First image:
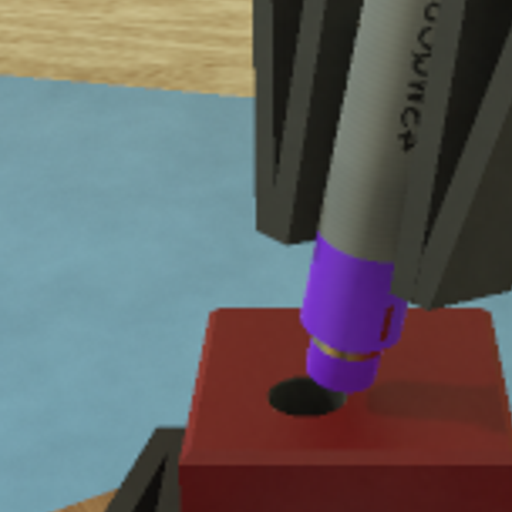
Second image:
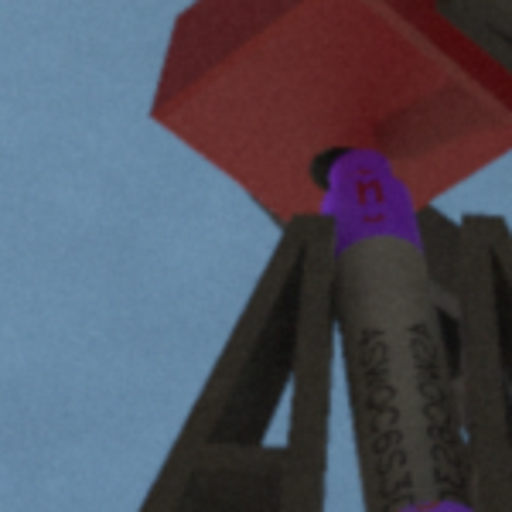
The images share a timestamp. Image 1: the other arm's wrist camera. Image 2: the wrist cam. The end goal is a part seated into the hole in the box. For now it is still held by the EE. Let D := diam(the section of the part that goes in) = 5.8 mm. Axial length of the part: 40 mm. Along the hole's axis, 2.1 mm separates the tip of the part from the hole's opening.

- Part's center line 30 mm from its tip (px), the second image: (407, 431)
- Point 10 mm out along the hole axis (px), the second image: (334, 251)
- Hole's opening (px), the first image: (307, 395)
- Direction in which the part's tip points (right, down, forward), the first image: [-0.18, 0.92, 0.36]
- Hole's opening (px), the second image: (342, 171)
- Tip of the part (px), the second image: (360, 172)
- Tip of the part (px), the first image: (340, 372)

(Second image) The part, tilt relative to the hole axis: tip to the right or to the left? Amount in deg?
Left, 10°
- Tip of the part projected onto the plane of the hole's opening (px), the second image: (361, 157)

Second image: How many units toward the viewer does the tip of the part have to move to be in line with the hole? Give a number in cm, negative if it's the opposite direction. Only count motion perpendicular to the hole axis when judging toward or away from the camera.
-0.2

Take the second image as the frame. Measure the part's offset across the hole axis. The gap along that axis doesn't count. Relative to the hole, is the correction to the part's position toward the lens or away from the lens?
Away from the lens

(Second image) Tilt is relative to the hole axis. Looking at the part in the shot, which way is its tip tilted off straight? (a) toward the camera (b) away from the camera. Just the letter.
b

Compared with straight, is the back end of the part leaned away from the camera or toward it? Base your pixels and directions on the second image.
Toward the camera
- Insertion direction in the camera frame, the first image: [0.00, 0.96, 0.29]
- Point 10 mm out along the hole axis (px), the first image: (306, 285)
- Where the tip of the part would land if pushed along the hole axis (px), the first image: (340, 394)

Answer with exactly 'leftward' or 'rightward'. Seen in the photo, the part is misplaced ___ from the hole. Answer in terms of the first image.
rightward

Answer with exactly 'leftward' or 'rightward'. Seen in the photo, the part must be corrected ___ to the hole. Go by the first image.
leftward

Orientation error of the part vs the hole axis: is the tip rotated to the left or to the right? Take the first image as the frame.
Left

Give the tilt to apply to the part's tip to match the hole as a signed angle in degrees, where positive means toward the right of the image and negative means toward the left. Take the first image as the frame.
+10°
